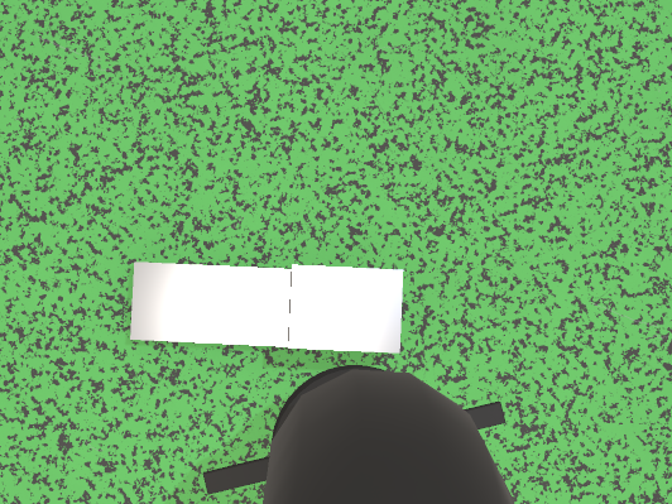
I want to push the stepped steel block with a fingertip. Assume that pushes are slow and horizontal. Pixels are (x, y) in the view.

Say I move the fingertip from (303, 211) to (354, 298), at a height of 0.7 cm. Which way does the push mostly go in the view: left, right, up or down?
down

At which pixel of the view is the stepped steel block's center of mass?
(304, 308)

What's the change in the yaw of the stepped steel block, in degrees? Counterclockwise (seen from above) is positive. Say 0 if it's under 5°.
-14
